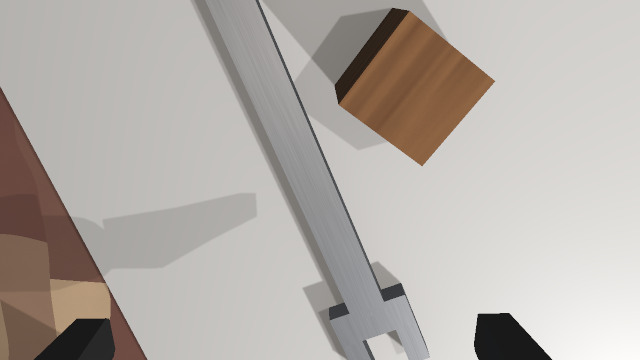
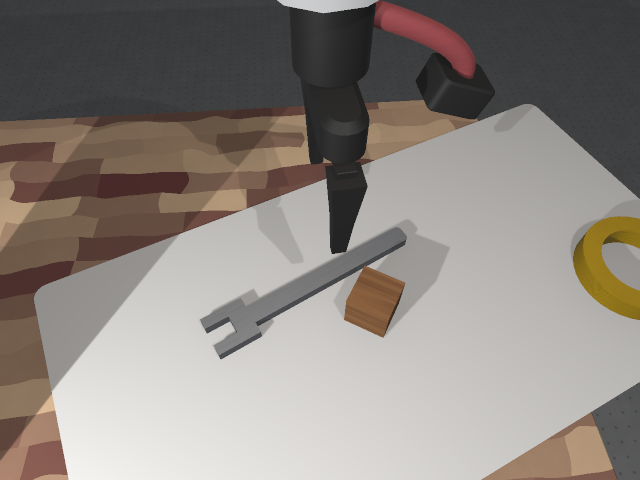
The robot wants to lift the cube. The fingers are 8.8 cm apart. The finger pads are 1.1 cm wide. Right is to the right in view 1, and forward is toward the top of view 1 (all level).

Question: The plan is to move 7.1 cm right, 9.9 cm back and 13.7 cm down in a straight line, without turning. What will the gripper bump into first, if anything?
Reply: The wrench
